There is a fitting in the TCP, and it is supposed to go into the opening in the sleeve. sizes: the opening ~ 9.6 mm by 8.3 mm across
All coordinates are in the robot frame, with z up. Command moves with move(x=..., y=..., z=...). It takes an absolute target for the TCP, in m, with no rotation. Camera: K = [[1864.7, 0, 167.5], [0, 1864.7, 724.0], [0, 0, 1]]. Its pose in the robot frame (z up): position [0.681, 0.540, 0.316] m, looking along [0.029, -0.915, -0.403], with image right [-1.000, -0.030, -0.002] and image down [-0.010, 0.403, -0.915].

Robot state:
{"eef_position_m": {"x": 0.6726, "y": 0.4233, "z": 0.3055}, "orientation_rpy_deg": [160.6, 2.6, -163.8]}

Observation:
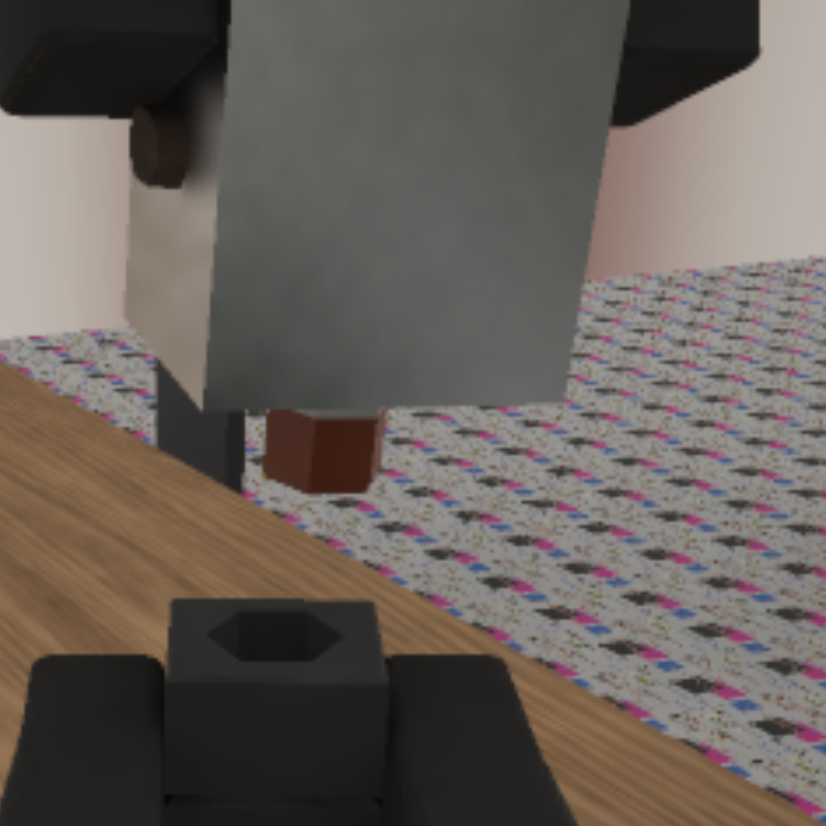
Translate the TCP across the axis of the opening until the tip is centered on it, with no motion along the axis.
move(x=0.6754, y=0.4234, z=0.3055)
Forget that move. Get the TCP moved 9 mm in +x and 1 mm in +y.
move(x=0.6816, y=0.4243, z=0.3055)
